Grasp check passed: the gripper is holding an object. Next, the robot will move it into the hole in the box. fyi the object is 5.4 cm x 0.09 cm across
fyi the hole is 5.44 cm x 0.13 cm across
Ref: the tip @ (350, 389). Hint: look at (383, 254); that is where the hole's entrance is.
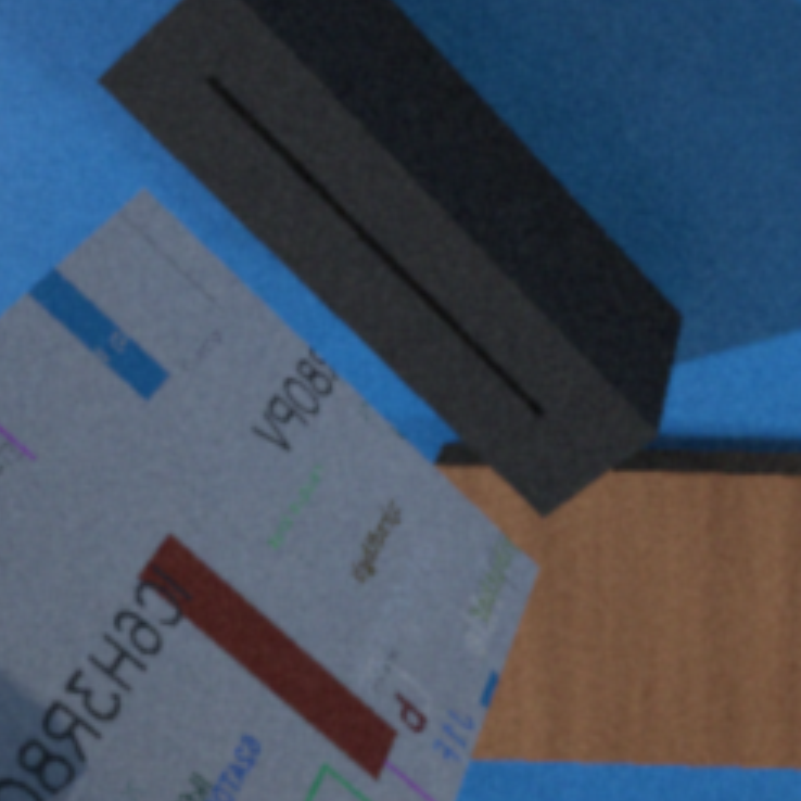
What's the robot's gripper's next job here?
Tilt the object's tail end 3° right and 2° up in the image, pivoting on its tip. Shift the object 4.6 mm left and 1.5 mm up in the image. Then slide it straight in.
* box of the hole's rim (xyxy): [211, 80, 540, 412]
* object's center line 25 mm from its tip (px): (259, 531)
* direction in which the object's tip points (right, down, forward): [0.07, -0.48, 0.87]
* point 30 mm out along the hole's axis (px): (308, 367)
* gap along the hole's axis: 31.8 mm
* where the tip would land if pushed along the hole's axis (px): (423, 267)
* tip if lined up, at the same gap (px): (302, 375)
